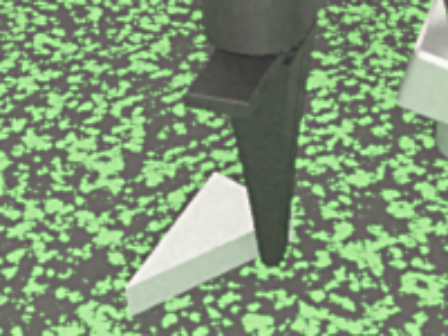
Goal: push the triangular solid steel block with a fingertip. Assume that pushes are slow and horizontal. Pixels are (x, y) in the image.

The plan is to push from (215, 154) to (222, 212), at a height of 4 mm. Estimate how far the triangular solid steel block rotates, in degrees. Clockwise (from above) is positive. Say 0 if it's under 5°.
0
